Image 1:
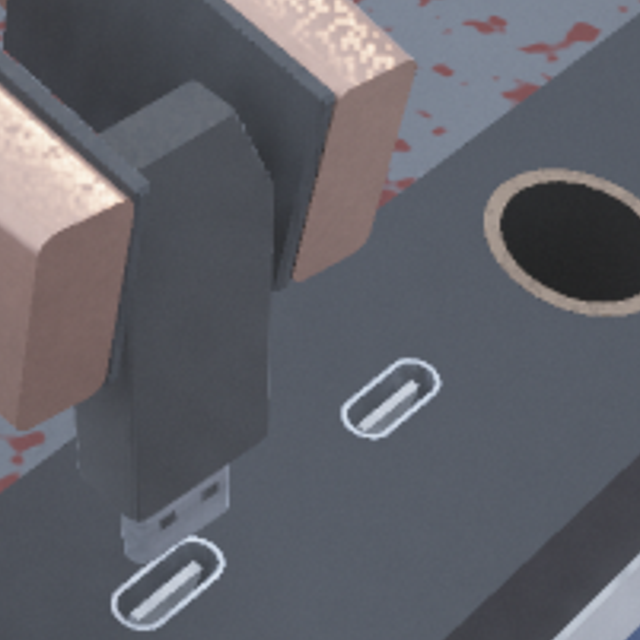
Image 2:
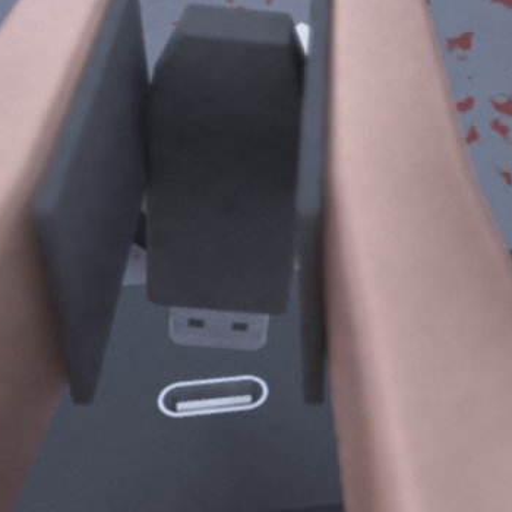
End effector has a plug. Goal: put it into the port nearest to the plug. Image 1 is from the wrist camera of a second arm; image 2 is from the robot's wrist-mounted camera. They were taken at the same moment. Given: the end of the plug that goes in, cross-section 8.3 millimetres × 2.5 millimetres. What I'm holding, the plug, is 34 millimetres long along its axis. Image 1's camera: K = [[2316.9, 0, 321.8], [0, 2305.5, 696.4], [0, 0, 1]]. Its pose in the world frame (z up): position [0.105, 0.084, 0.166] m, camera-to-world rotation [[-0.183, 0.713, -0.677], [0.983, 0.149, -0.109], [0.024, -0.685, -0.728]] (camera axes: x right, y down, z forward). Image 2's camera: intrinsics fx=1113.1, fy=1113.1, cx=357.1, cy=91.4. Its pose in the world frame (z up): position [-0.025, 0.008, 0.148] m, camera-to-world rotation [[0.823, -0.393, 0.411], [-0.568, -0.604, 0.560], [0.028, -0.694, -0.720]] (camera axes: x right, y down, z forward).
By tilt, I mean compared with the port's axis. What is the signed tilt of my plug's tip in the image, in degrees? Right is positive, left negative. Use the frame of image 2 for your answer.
-6°
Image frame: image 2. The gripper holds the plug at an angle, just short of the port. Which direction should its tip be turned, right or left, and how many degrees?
Right, 6 degrees
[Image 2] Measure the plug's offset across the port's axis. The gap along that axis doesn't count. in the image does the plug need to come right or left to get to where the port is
left
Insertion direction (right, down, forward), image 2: [0.01, 0.85, 0.53]
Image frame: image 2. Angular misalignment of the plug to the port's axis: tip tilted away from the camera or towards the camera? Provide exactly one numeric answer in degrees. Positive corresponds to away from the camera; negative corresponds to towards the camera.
9
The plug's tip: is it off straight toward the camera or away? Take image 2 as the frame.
Away, by 9°.
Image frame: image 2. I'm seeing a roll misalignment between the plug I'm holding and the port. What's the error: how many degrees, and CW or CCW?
8° CW
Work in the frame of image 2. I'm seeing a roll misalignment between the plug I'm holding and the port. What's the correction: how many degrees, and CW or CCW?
8° CCW
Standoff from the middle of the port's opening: 7.0 mm
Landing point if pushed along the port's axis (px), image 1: (159, 590)
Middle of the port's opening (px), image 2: (213, 396)
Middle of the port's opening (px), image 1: (168, 583)
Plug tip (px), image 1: (177, 527)
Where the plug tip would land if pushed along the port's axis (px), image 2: (223, 395)
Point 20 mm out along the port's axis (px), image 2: (194, 220)
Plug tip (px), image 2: (217, 337)
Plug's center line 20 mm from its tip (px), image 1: (171, 310)
